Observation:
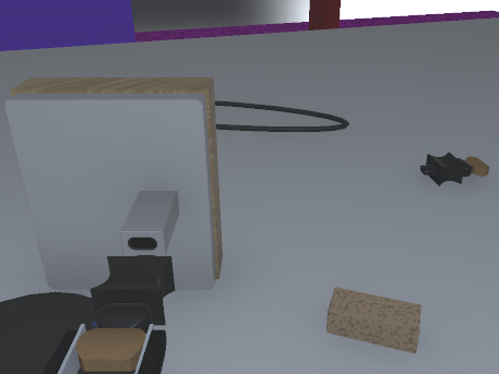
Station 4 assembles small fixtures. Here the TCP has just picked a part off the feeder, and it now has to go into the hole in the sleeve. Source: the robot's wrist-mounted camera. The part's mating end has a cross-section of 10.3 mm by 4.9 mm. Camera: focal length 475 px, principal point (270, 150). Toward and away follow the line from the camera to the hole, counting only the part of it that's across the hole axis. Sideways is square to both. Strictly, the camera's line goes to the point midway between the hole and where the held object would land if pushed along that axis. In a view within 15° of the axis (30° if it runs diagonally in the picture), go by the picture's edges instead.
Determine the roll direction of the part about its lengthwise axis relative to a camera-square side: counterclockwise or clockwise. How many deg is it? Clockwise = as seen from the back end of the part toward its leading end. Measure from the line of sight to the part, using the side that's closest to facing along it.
23 degrees counterclockwise
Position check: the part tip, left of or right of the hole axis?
Right
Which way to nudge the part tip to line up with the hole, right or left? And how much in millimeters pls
3.8 mm left
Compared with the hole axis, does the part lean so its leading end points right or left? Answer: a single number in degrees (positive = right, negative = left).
0
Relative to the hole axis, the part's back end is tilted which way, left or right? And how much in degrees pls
0 degrees
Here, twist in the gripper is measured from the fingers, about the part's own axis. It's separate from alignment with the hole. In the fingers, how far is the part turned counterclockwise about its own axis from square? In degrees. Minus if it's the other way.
0
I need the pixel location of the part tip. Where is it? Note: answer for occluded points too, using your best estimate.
(146, 260)
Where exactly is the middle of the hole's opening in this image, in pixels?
(142, 243)
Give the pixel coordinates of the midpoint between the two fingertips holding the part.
(119, 334)
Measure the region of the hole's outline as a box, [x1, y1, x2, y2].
[129, 238, 155, 249]
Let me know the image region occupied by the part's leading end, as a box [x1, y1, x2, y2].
[133, 255, 159, 265]
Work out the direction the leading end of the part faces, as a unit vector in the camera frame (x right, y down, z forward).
[0.00, -0.41, 0.91]
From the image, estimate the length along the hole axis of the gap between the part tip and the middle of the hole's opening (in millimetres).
10.0
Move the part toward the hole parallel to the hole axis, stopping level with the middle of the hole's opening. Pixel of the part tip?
(152, 244)
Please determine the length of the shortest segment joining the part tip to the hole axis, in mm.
4.0
